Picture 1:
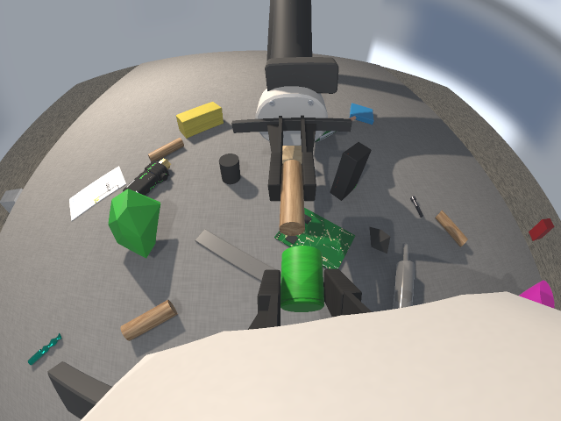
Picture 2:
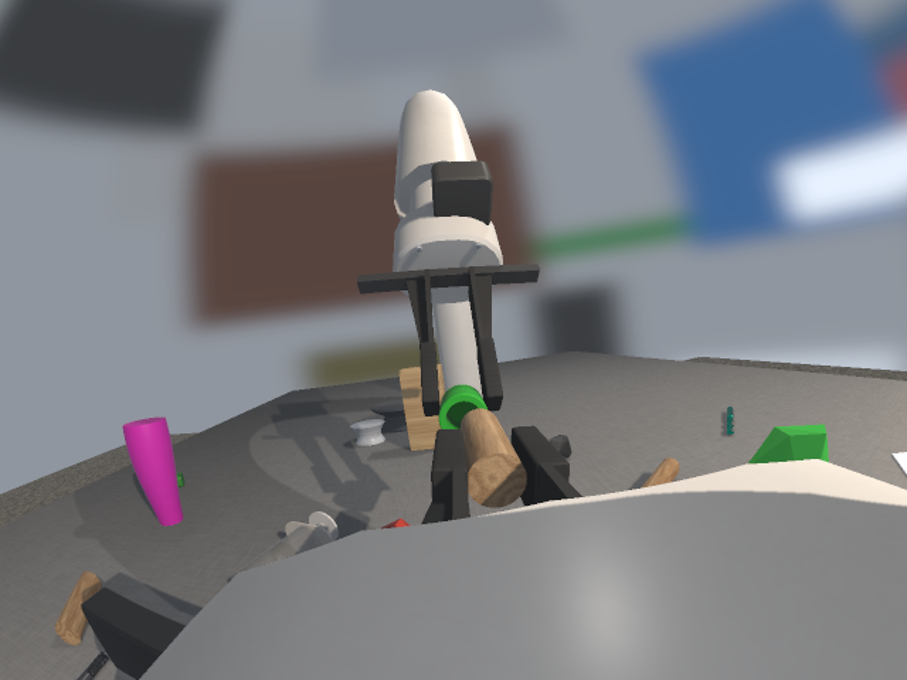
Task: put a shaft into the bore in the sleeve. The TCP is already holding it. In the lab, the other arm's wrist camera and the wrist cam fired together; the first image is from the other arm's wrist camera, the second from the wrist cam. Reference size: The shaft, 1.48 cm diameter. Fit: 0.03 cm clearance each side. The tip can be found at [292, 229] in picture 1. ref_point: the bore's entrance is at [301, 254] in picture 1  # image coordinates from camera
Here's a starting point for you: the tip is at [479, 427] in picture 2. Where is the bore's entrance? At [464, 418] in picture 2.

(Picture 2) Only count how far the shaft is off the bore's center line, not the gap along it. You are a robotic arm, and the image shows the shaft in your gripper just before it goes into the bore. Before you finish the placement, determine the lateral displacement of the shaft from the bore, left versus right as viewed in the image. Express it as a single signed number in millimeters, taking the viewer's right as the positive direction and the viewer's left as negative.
+5 mm
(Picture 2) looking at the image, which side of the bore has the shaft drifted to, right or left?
right
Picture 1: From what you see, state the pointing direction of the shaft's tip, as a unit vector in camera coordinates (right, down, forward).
[-0.03, 0.80, -0.60]
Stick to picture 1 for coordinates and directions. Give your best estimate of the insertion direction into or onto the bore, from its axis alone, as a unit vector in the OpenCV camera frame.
[-0.04, 0.79, -0.61]
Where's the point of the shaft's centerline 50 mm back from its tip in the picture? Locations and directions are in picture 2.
[495, 478]
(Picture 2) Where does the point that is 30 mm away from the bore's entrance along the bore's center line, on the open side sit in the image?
[467, 439]
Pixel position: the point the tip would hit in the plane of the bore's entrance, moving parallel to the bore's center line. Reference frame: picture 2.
[476, 417]
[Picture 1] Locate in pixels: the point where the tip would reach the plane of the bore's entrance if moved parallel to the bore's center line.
[291, 254]
